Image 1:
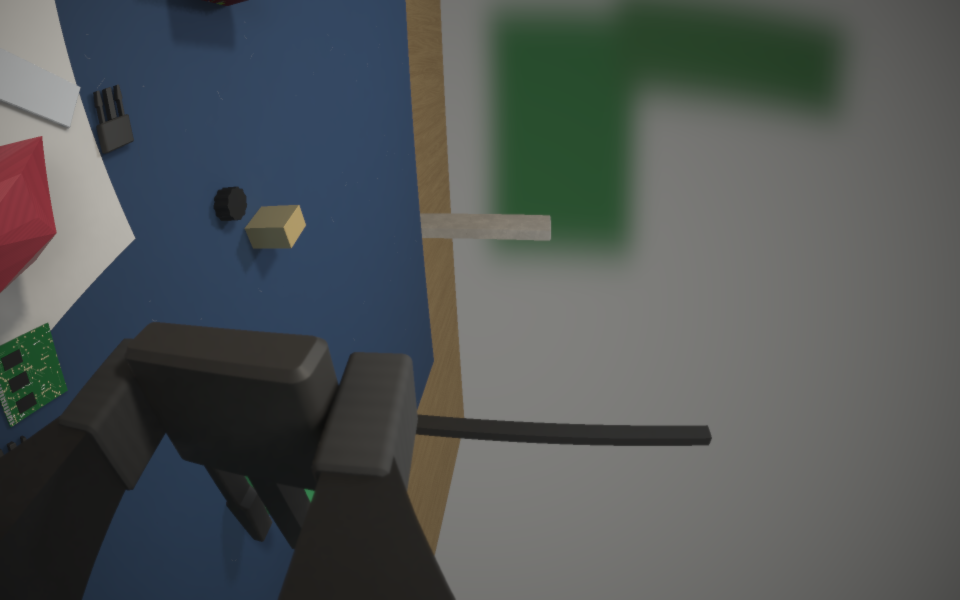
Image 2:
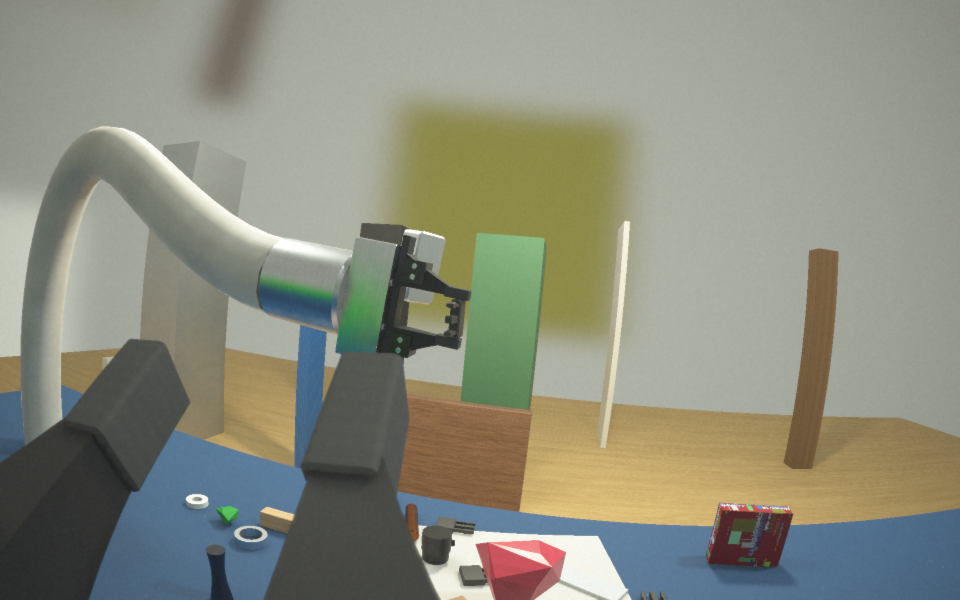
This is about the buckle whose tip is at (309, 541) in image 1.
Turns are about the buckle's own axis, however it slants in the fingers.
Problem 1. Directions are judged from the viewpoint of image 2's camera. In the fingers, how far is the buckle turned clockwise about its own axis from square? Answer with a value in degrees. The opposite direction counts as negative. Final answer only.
-7
